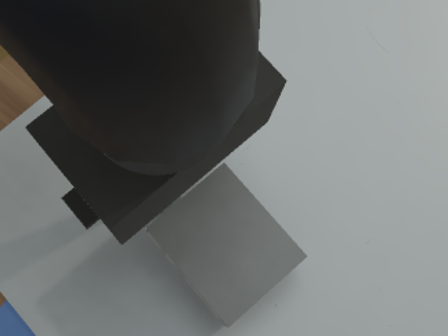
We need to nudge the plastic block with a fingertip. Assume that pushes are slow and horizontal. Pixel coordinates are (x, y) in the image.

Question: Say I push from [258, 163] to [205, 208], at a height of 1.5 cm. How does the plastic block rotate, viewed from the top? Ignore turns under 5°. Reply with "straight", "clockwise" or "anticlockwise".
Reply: anticlockwise
